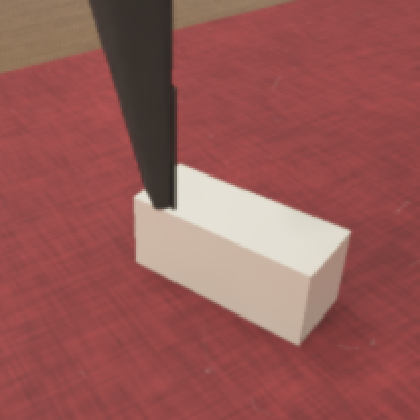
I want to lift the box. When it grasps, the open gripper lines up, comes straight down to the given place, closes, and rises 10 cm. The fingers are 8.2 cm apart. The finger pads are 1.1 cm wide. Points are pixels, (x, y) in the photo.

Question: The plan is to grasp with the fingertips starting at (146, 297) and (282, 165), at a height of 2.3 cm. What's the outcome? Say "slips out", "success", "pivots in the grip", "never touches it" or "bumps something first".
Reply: success
